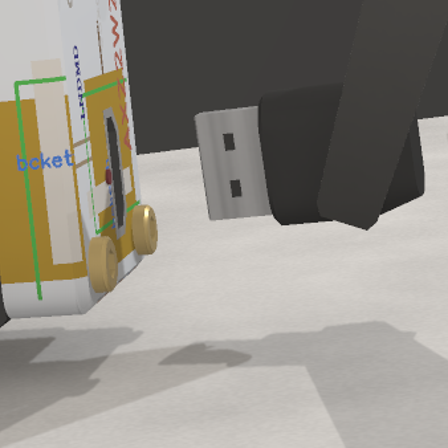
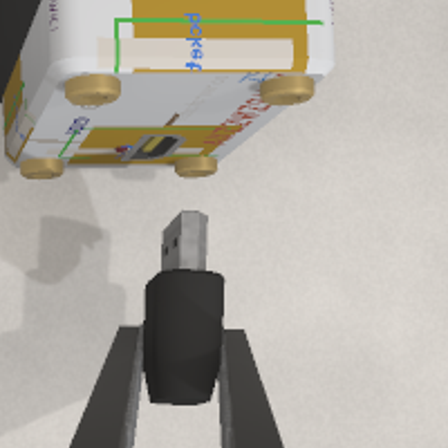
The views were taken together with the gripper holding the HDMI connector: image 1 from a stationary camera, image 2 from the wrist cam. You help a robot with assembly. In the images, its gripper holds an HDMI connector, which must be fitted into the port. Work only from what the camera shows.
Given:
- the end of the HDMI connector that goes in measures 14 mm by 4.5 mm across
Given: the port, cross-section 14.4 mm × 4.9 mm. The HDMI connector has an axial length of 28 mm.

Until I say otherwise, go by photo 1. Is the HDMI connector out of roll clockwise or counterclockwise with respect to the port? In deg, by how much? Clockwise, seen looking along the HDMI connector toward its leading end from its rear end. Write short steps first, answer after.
Across its leading end, its midline runs from (197, 113) to (213, 217)
Matched to the port, that would run from (198, 113) to (212, 217)
So it's rolled about 2° counterclockwise
=> counterclockwise, 2°

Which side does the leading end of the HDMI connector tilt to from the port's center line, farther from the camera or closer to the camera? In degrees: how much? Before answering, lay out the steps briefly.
If it were straight, the HDMI connector would be seen about 80° from end-on
It's seen about 74° from end-on
Its rear end leans 80 - 74 = 6° closer to the camera, so its leading end points farther from the camera
=> farther, 6°

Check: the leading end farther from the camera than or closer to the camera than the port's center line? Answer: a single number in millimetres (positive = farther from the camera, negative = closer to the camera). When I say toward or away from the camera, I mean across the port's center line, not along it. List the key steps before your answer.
Photo 1: leading end at (205, 165), port at (116, 171)
Photo 2: leading end at (186, 220), port at (155, 147)
Let g be the gap along the axis, d the offset away from photo 1's camera, and s the offset downward in photo 1
s ≈ 0.2 mm
In photo 1 it looks 11.8 mm out along the axis: 0.97 g + 0.23 d = 11.8
In photo 2 it looks 4.1 mm across the axis (right is positive): 0.93 d - 0.35 s = 4.1
Solving: g = 11.1 mm, d = 4.5 mm
=> +4.5
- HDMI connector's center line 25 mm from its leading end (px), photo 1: (393, 145)
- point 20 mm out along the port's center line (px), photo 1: (267, 158)
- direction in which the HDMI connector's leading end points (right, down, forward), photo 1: [-0.94, 0.12, 0.31]
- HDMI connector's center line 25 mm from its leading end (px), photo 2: (180, 383)
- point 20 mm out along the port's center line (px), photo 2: (162, 279)
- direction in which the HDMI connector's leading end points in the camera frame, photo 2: [0.04, -1.00, 0.04]
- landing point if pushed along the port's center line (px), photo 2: (182, 148)
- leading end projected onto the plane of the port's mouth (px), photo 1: (123, 172)

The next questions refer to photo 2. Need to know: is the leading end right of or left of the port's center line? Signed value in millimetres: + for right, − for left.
+4.1

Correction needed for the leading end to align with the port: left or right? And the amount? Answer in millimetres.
left, 4.1 mm

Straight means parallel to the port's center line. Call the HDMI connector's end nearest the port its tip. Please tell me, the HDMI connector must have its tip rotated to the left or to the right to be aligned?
To the left.

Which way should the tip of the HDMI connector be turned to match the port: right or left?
Left
